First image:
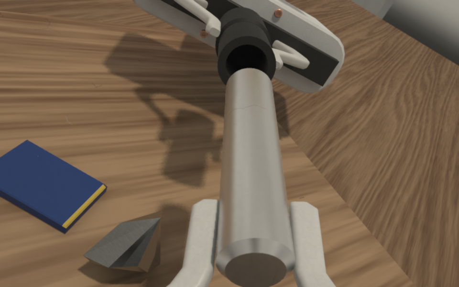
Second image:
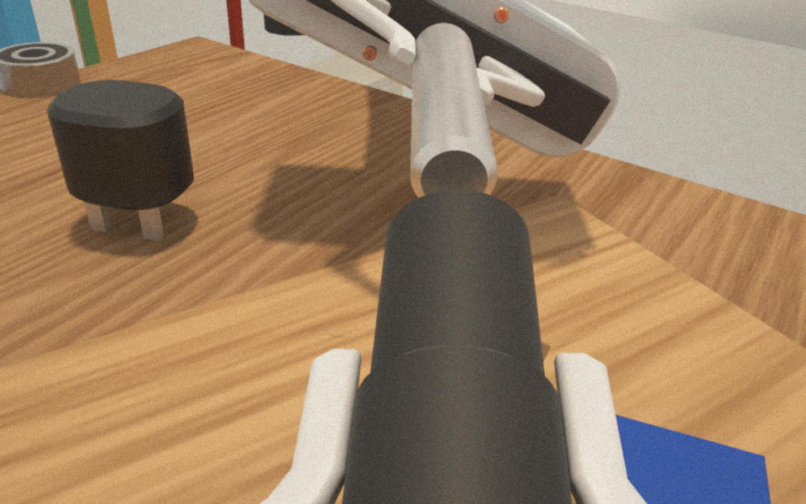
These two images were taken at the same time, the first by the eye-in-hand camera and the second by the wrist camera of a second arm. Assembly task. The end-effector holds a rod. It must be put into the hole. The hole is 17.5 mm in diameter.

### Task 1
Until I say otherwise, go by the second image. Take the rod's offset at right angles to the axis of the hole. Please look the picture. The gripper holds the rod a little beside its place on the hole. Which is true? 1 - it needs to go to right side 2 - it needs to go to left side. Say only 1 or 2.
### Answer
1
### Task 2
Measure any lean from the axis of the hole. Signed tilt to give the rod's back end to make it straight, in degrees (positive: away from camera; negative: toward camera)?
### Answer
-9.6°
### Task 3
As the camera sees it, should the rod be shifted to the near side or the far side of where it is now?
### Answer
the near side
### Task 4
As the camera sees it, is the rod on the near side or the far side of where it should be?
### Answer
the far side
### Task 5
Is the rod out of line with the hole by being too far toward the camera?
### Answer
No
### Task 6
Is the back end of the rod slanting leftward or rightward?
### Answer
It slants leftward.
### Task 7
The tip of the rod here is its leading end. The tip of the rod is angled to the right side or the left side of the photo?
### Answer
It is angled to the right side.
